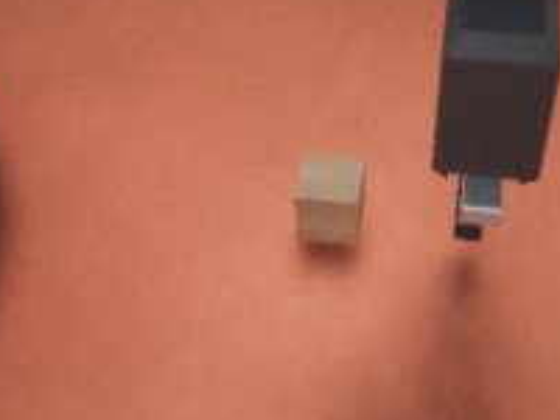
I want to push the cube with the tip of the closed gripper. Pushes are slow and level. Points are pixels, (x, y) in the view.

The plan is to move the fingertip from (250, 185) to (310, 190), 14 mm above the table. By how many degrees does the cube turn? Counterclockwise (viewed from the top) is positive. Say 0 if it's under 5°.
0
